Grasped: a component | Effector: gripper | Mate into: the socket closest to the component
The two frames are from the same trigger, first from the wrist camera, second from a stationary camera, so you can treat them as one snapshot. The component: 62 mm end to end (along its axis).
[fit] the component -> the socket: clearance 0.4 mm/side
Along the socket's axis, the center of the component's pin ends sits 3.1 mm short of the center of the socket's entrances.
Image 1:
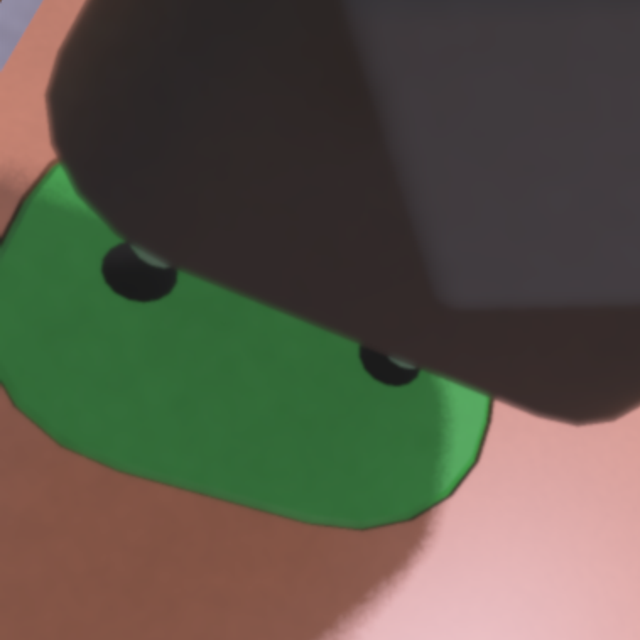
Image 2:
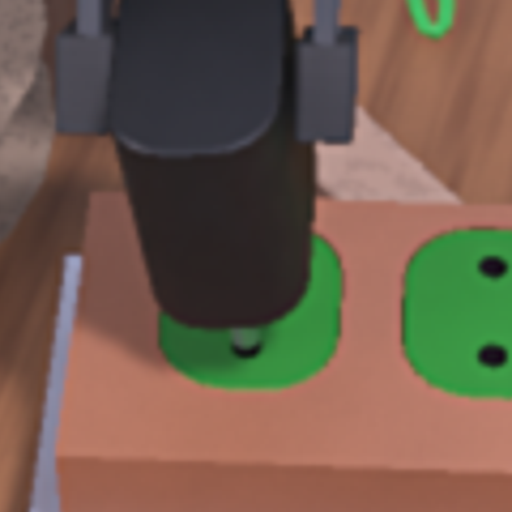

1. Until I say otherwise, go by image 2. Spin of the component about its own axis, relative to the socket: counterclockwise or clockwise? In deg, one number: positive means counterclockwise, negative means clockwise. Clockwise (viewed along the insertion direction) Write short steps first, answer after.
Across its tip, its midline runs from (237, 290) to (263, 290)
Matched to the socket, that would run from (237, 290) to (263, 290)
So it's rolled about 0°
Answer: 0
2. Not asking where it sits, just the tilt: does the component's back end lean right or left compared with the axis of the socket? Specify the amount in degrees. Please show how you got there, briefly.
Tip at (250, 290)
50 mm back along its center line: (209, 94)
If it were straight, that would be at (245, 69)
The difference has a component of 36.2 px left
At about 6.75 px/mm, that's 36.2 / 6.75 = 5.4 mm
Its back end leans asin(5.4 / 50) = 6° that way, so its tip points right
Answer: Left, 6 deg
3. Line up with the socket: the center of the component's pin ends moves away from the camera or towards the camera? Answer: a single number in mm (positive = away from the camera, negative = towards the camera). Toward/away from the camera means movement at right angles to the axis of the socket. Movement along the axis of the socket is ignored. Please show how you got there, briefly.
Image 2: tip at (250, 290), socket at (251, 302)
Image 1: tip at (287, 294), socket at (270, 315)
Let g be the gap along the axis, d the offset away from image 2's camera, and s the offset to the right in image 2
s ≈ 0.0 mm
In image 2 it looks 1.9 mm out along the axis: 0.65 g + 0.76 d = 1.9
In image 1 it looks 0.2 mm across the axis (right is positive): -0.95 d - 0.32 s = 0.2
Solving: g = 3.2 mm, d = -0.2 mm
Answer: +0.2
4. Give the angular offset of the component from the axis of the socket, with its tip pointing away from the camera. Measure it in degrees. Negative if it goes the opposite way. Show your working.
If it were straight, the component would be seen about 41° from end-on
It's seen about 36° from end-on
Its back end leans 41 - 36 = 5° towards the camera, so its tip points away from the camera
Answer: +5
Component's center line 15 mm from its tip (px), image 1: (384, 201)
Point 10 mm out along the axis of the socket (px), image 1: (319, 242)
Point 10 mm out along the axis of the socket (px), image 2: (250, 261)
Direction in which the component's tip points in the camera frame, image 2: [0.10, 0.60, 0.79]
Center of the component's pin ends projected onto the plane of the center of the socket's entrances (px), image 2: (250, 303)
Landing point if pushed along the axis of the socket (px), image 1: (273, 316)
